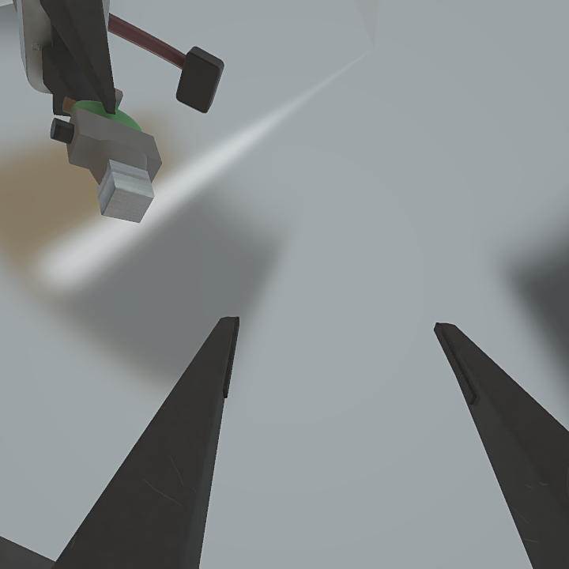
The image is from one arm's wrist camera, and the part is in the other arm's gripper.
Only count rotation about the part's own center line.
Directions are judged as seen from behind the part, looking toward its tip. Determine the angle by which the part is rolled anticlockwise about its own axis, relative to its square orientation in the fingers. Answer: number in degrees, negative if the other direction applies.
14
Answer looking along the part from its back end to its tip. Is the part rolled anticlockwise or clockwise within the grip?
Anticlockwise
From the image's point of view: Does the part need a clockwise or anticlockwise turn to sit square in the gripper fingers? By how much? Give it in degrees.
Anticlockwise, 14 deg
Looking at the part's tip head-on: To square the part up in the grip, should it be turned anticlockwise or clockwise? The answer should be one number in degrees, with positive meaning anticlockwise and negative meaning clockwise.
14
